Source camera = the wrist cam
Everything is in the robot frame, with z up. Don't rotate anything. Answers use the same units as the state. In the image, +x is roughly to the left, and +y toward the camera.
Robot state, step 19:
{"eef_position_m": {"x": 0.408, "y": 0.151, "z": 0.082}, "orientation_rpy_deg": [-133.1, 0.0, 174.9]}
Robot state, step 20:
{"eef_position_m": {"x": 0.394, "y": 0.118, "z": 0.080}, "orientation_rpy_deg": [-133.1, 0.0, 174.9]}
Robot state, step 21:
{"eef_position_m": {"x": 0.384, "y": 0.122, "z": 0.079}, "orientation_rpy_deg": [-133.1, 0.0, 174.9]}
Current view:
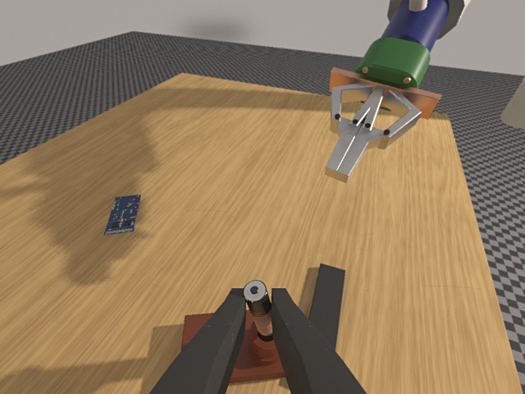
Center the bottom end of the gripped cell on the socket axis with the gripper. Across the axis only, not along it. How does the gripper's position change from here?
{"x": 0.000, "y": 0.002, "z": 0.000}
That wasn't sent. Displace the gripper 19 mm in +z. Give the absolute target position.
{"x": 0.384, "y": 0.122, "z": 0.098}
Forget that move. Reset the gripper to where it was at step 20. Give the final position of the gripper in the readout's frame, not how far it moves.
{"x": 0.394, "y": 0.118, "z": 0.080}
